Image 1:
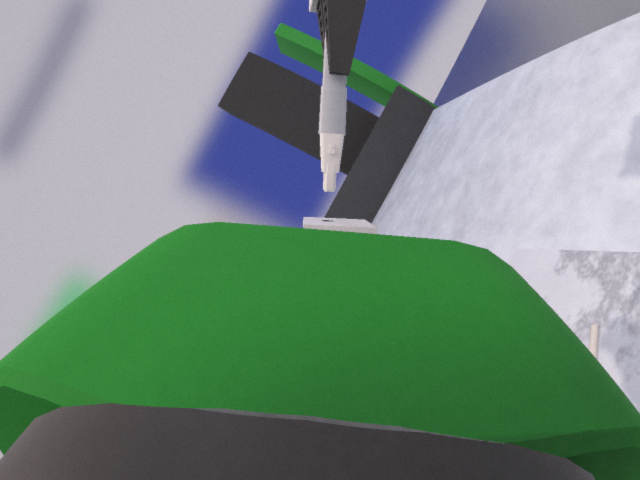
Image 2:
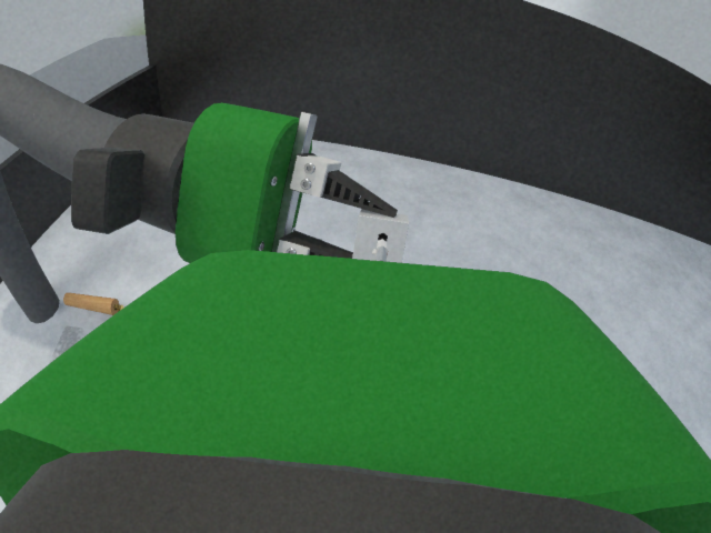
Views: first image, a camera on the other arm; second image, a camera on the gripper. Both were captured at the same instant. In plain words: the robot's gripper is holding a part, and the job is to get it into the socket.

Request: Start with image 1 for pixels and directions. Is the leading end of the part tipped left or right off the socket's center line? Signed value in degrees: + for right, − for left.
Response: 0

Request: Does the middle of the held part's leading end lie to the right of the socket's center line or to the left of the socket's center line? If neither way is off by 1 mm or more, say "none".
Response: none

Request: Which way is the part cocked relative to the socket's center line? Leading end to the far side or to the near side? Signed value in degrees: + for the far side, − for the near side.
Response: 0

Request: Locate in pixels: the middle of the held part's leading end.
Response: [329, 191]

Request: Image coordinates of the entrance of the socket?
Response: [327, 220]

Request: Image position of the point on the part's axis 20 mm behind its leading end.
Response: [331, 137]

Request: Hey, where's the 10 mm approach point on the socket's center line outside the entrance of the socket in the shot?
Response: [329, 193]

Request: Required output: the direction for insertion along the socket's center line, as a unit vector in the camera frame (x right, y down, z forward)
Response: [-0.05, 0.99, 0.16]

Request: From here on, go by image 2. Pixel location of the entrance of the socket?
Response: [382, 237]

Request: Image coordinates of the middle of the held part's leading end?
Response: [381, 243]

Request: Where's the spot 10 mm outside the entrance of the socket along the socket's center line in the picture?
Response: [382, 243]

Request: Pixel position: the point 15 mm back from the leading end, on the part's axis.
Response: [381, 253]

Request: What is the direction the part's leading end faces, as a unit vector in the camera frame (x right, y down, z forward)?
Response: [0.09, -0.32, 0.94]

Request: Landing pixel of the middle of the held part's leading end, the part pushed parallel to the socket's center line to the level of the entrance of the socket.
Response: [382, 237]

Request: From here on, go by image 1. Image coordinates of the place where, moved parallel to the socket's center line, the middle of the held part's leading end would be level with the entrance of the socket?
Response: [327, 220]
